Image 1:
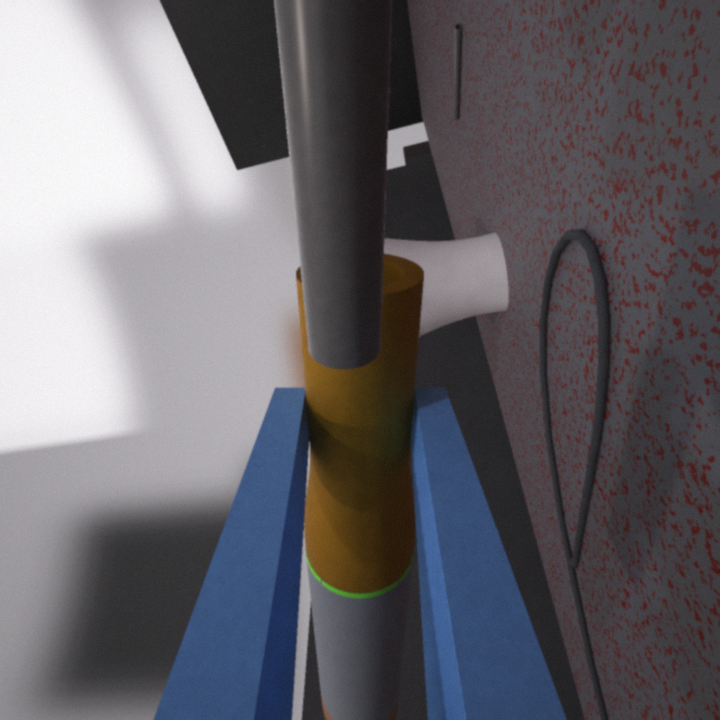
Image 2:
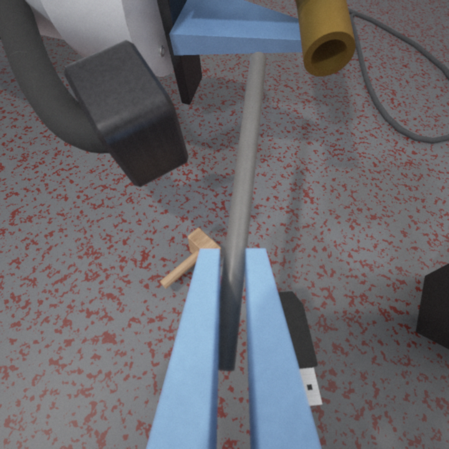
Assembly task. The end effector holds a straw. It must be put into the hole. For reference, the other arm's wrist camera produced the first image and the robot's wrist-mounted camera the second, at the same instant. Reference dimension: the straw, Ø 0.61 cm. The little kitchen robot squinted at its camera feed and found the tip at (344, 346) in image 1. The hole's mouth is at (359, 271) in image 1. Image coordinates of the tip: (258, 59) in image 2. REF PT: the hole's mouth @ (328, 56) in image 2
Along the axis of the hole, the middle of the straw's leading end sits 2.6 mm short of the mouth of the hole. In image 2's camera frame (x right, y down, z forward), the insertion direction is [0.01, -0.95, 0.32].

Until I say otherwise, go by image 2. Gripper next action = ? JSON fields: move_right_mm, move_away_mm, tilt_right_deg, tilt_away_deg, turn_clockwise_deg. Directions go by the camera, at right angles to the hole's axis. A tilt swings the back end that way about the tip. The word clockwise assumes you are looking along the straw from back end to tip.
{"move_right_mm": 24.7, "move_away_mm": 9.1, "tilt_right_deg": 7, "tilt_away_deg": 2, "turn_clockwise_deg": 0}
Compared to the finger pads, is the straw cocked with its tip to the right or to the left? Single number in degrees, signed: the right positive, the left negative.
+7
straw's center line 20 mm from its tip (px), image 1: (335, 57)
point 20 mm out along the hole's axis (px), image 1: (359, 106)
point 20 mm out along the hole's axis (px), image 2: (335, 98)
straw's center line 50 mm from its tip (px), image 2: (244, 180)
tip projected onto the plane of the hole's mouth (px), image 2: (257, 54)
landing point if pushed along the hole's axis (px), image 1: (345, 372)
